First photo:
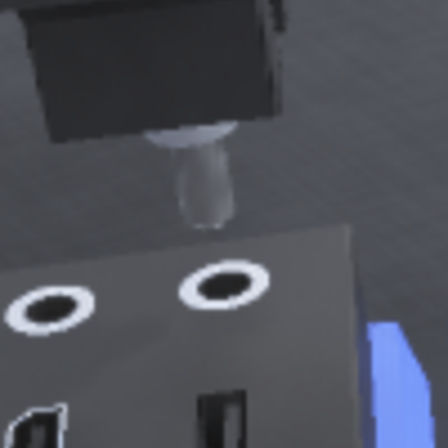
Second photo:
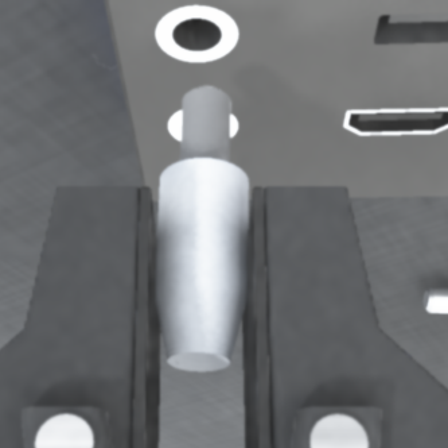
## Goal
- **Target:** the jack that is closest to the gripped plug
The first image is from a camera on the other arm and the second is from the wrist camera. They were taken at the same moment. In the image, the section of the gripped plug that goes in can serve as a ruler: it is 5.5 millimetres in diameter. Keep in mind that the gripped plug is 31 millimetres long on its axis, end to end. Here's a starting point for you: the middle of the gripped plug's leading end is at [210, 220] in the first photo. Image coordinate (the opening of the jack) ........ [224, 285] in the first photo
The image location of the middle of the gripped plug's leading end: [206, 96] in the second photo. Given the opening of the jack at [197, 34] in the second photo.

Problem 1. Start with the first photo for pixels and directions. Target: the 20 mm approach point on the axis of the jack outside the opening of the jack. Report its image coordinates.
[191, 117]

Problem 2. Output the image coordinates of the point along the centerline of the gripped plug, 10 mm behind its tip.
[194, 134]

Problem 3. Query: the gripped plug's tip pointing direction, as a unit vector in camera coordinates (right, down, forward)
[0.18, 0.91, 0.38]

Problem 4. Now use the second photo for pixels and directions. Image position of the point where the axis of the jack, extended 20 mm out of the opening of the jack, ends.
[196, 186]

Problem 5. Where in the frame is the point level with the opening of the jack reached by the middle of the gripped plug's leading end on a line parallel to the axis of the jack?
[206, 34]

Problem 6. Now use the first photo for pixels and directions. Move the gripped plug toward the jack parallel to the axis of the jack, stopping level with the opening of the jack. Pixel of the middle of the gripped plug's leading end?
[224, 291]

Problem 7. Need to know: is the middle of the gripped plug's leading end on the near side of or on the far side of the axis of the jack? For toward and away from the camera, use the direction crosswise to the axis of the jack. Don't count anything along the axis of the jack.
near side

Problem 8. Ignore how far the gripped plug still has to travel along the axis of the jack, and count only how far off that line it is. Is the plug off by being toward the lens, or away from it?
Toward the lens, 1.1 mm.

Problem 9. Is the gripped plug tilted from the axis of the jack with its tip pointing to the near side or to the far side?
near side
